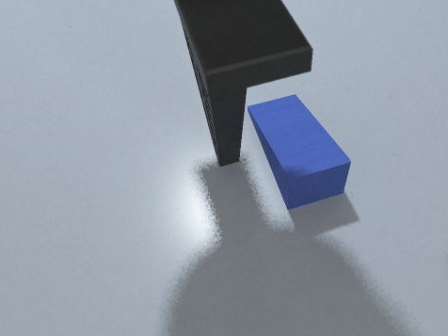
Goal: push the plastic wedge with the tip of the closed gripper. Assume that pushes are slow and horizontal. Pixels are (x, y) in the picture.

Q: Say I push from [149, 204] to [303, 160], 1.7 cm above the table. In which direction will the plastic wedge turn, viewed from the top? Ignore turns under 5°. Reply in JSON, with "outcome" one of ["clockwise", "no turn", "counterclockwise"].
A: {"outcome": "counterclockwise"}
